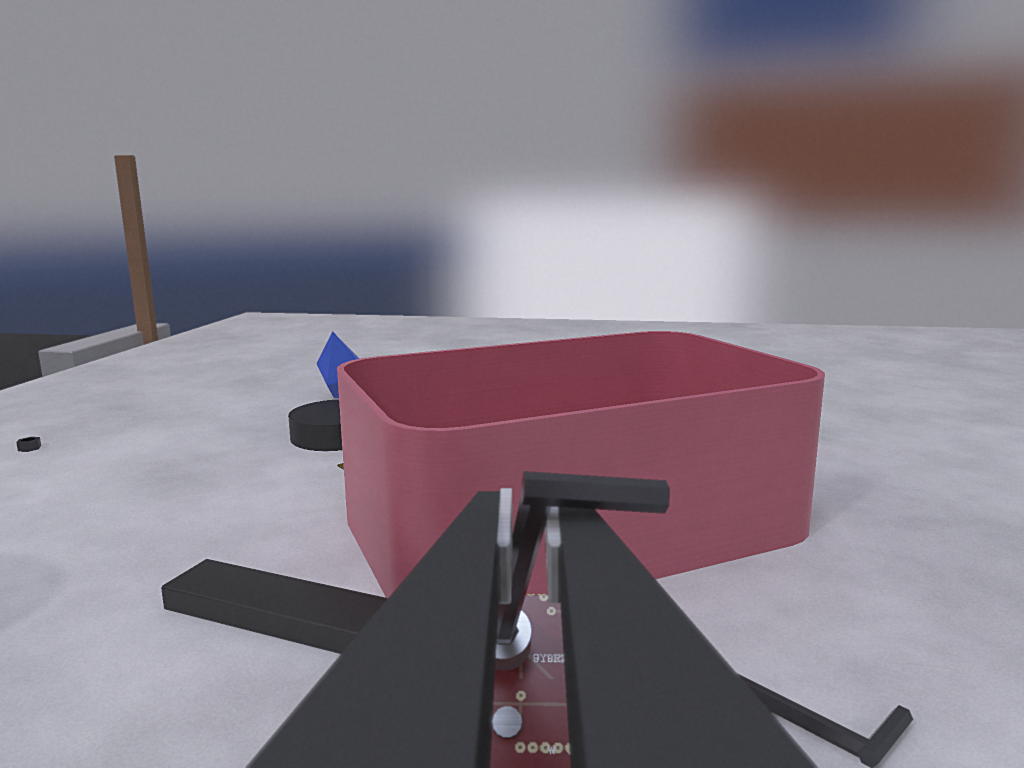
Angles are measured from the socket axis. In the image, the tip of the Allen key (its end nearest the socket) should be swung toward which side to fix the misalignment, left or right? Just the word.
right
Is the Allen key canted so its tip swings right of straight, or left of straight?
Left
